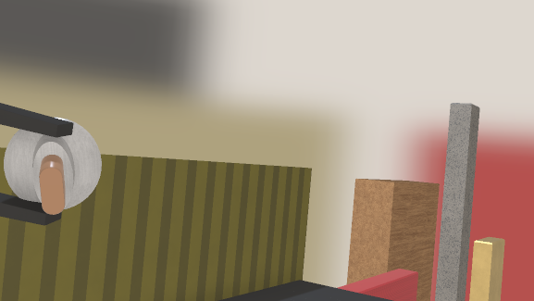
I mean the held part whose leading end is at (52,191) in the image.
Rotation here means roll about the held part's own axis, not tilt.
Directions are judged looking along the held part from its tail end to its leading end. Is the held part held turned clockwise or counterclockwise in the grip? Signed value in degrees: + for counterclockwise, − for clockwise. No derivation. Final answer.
-11
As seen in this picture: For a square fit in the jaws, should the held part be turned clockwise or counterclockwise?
clockwise
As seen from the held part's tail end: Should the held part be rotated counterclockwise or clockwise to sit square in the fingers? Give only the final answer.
counterclockwise
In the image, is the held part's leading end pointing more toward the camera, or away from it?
toward
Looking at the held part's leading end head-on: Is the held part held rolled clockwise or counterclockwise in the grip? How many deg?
counterclockwise, 11°
